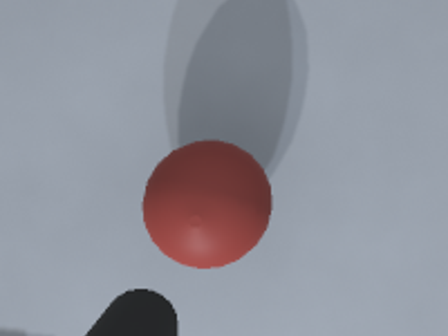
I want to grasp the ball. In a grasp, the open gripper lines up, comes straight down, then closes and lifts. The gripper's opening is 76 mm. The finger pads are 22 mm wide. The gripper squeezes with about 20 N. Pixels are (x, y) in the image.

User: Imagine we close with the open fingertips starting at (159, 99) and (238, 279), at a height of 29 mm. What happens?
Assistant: It's held firmly, and lifts cleanly.
